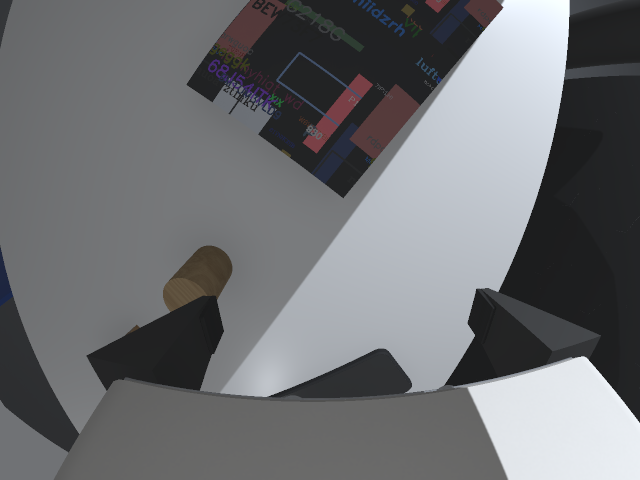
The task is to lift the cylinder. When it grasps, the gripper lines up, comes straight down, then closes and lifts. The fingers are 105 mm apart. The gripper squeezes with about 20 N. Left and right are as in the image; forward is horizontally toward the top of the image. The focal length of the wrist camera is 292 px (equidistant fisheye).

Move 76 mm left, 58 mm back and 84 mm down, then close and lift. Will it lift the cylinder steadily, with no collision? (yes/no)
no

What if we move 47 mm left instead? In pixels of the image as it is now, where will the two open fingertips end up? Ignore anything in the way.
(128, 305) and (363, 311)

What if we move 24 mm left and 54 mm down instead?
(209, 257) and (391, 255)
